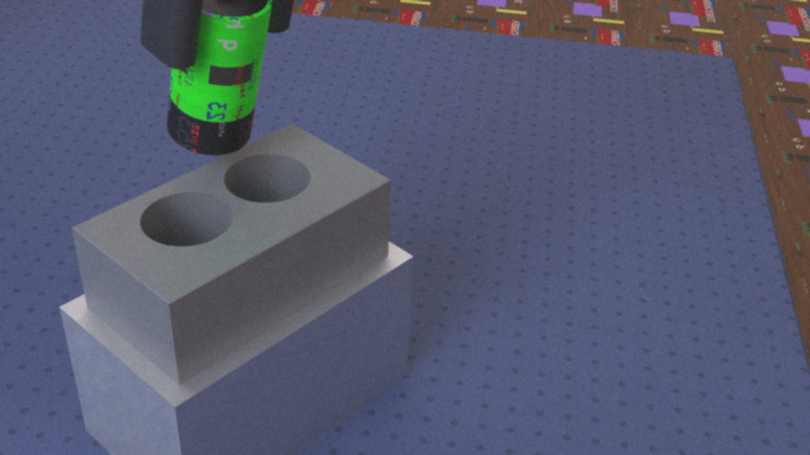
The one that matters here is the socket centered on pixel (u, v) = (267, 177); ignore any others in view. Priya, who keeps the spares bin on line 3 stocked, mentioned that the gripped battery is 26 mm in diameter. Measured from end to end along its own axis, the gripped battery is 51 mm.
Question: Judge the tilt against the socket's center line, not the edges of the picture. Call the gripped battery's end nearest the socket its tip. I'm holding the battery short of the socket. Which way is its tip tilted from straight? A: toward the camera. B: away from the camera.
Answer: B

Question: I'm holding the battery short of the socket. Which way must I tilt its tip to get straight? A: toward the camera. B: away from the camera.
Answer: A

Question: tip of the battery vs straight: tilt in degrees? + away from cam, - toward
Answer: +8°

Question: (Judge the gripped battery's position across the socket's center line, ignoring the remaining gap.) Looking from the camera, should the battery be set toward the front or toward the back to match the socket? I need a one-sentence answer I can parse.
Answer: It should be set toward the front.

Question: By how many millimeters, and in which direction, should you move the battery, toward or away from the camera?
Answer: 14.8 mm toward the camera

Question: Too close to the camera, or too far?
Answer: Too far.

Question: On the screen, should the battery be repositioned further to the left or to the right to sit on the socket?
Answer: It should be repositioned further to the right.

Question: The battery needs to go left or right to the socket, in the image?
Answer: Right

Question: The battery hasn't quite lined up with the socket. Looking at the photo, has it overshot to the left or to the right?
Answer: It has overshot to the left.

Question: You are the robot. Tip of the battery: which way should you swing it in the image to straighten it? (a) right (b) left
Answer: a

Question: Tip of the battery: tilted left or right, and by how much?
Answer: Left by 10°

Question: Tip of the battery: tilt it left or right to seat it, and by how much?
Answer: Right by 10°
